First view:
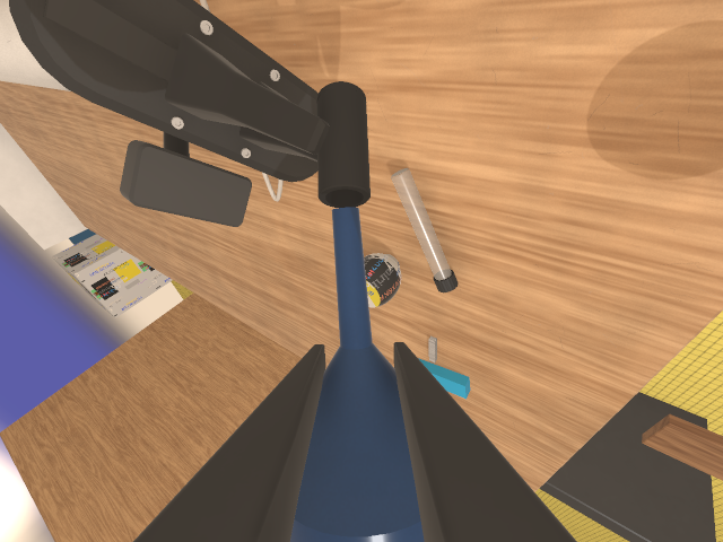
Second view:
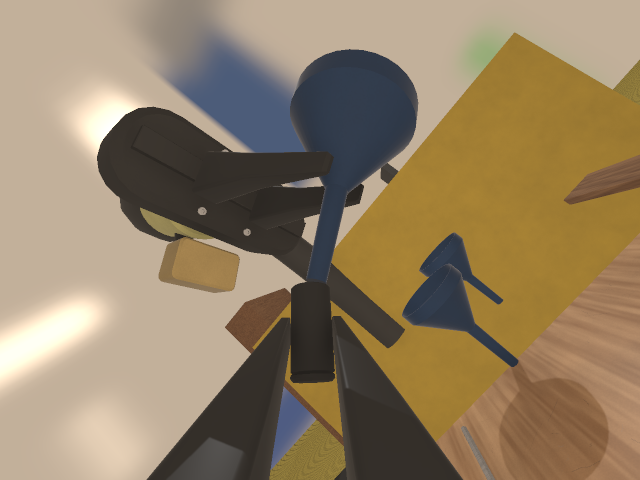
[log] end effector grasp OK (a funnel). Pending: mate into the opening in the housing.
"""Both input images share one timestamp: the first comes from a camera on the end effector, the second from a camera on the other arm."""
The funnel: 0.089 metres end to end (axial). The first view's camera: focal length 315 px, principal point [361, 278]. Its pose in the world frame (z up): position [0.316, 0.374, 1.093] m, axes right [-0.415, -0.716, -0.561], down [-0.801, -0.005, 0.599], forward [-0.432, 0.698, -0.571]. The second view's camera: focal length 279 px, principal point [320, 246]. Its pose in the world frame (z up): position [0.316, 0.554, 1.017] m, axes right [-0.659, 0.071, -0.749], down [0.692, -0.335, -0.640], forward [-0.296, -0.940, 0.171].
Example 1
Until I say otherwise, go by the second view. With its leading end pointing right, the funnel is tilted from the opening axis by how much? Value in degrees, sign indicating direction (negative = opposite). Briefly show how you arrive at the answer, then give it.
Leading end at [316, 281]
50 mm back along its center line: [339, 176]
If it were straight, that would be at [312, 184]
The difference has a component of 26.2 px right
At about 2.13 px/mm, that's 26.2 / 2.13 = 12.3 mm
Its back end leans asin(12.3 / 50) = 14° that way, so its leading end points left
Final answer: -14
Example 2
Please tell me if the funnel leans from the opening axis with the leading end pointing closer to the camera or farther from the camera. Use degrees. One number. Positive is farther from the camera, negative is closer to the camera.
9
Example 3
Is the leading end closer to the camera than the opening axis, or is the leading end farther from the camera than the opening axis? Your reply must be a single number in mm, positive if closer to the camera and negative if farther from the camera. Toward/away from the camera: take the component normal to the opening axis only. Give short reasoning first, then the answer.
The second view: leading end at [316, 281], opening at [310, 288]
The first view: leading end at [345, 209], opening at [344, 198]
Let g be the gap along the axis, d the offset away from the second view's camera, and s the offset to the right in the second view
s ≈ 2.3 mm
In the second view it looks 2.7 mm out along the axis: 0.94 g - 0.35 d = 2.7
In the first view it looks 0.2 mm across the axis (right is positive): 0.73 d + 0.68 s = 0.2
Solving: g = 2.2 mm, d = -1.9 mm
Final answer: 1.9
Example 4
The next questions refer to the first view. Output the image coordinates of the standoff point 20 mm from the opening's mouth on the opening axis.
[346, 264]
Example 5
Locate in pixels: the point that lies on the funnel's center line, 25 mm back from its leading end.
[351, 290]
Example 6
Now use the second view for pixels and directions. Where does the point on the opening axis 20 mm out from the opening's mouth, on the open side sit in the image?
[309, 244]
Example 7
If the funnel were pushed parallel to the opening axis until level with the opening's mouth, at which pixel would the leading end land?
[316, 286]
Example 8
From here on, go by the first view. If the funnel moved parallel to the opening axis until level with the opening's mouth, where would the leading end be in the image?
[345, 202]
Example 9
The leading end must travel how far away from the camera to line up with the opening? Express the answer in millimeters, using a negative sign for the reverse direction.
-3.1
